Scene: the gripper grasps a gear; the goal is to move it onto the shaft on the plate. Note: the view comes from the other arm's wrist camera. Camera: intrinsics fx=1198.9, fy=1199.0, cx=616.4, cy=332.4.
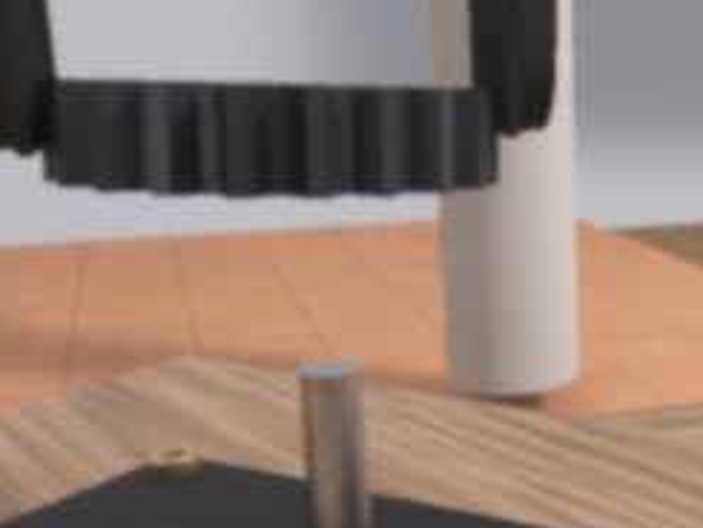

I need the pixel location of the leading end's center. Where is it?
[282, 178]

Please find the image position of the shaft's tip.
[330, 367]

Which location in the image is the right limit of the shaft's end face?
[361, 365]

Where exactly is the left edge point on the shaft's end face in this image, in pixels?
[298, 370]

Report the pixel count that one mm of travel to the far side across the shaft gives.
2.5

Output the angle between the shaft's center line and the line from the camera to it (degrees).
74.8°

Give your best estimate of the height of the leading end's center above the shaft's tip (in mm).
20 mm

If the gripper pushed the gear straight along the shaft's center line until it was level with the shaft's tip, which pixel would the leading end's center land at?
[295, 367]

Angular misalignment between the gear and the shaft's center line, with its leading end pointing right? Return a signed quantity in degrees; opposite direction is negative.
-2.2

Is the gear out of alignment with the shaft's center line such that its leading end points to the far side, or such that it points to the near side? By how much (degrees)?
near side, 1.9°

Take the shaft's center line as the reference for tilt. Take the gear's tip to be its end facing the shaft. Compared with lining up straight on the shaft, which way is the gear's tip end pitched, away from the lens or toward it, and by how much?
Toward the lens, 1.9°

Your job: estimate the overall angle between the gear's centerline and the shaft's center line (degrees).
2.9°
